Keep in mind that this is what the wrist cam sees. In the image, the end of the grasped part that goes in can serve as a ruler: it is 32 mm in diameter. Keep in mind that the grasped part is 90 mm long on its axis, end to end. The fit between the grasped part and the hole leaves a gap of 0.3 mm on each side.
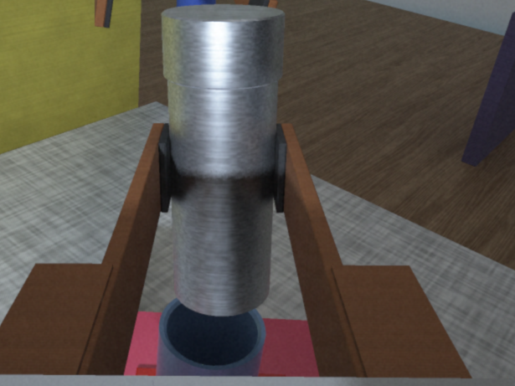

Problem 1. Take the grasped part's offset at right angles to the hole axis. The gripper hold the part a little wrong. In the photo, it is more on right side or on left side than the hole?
Right side
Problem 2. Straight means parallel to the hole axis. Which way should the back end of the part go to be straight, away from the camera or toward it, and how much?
Toward the camera, 7.1 degrees.
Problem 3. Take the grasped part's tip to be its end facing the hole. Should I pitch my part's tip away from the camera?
Yes.
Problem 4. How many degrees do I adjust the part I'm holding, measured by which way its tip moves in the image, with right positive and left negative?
-5.9°
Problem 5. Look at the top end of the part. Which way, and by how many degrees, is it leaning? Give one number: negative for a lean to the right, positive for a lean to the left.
+5.9°
